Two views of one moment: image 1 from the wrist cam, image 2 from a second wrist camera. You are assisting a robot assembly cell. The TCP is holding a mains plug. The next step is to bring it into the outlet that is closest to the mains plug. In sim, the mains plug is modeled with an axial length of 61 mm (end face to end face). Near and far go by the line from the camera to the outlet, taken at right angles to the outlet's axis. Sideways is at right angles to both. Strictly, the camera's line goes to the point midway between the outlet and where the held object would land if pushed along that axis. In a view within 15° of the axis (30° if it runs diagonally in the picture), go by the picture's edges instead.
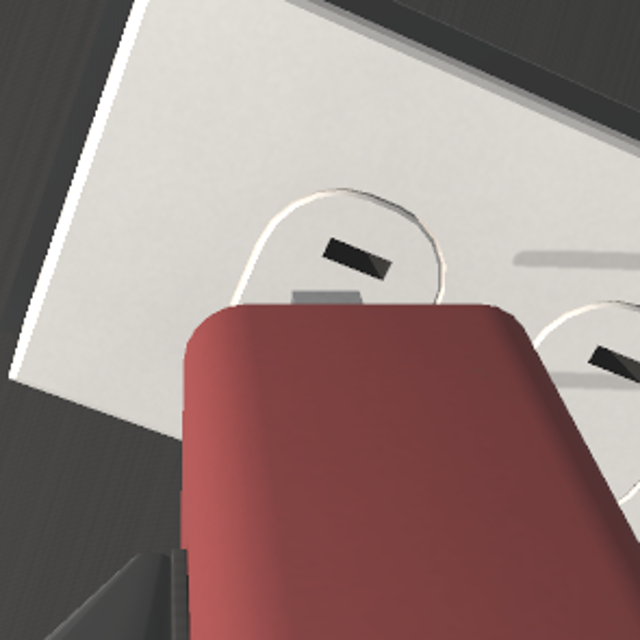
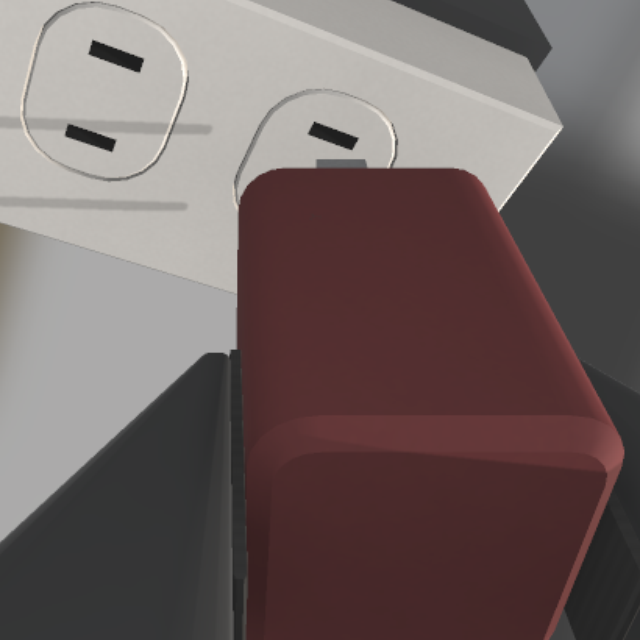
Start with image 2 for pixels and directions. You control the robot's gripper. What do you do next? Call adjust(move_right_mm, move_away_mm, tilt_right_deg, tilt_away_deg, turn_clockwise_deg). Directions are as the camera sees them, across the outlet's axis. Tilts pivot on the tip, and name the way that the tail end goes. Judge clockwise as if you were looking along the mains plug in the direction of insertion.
adjust(-2.4, 0.4, -2, 7, 21)
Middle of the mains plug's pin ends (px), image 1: x=318, y=357
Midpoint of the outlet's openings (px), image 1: x=330, y=315
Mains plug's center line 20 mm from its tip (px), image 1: x=344, y=470
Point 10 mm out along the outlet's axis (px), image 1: x=343, y=349
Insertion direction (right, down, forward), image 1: [-0.01, -0.51, 0.86]
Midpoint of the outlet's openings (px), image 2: x=313, y=172
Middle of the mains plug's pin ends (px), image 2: x=335, y=207
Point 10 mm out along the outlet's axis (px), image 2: x=318, y=214
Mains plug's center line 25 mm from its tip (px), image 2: x=359, y=313
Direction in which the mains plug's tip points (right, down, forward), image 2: [0.00, -0.62, 0.79]
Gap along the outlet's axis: 10 mm
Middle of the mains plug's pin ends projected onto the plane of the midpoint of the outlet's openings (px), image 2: x=329, y=167
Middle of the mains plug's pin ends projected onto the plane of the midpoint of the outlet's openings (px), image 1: x=307, y=324
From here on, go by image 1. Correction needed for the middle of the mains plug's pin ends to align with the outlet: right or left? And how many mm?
2 mm right
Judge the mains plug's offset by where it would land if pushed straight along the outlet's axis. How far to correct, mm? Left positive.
-2 mm
